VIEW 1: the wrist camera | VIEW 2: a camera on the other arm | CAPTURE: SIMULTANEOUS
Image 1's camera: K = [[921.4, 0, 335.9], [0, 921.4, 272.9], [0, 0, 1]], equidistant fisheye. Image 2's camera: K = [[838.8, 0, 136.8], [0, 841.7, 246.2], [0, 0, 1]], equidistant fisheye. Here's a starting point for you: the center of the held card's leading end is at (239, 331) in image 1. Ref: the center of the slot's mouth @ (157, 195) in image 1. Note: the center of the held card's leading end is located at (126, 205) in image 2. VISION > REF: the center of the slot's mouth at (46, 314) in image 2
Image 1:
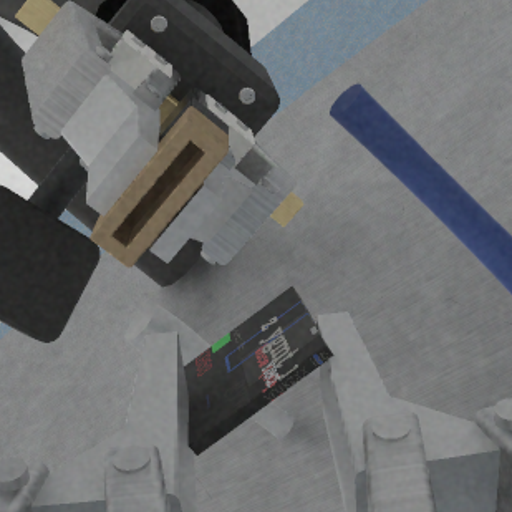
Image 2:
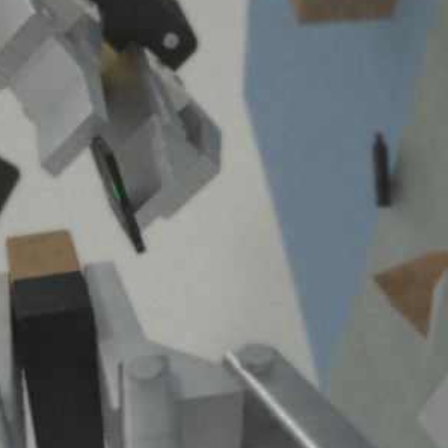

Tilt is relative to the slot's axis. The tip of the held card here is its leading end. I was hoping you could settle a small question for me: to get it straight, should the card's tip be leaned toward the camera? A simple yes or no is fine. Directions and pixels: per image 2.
No
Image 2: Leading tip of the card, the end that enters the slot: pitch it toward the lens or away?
Away
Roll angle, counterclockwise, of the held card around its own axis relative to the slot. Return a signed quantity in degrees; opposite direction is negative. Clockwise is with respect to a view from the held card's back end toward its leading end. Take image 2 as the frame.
-14
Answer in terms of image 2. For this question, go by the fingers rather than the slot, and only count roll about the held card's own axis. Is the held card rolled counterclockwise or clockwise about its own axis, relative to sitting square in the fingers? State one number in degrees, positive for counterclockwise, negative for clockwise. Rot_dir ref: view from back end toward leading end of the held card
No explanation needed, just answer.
30
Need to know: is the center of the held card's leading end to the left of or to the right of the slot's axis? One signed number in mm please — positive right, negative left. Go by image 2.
21.2
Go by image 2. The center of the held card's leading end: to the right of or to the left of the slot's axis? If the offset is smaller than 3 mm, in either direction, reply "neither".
Right
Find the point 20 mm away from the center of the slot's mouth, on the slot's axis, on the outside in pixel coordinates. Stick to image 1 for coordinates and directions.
(149, 225)
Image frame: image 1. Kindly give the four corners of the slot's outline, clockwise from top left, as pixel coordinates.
(190, 141), (205, 153), (126, 247), (111, 236)
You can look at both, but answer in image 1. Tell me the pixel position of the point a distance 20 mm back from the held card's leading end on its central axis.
(251, 372)
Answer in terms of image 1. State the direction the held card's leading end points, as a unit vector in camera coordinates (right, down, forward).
[-0.19, -0.24, 0.95]
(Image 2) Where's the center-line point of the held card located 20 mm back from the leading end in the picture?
(108, 178)
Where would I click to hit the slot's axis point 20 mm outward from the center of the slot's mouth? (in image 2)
(33, 257)
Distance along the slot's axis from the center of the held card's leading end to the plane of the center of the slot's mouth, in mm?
35.8 mm
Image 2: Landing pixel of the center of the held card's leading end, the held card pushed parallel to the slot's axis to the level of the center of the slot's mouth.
(166, 294)
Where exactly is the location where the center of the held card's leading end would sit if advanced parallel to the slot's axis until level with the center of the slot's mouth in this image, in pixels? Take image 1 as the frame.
(237, 261)
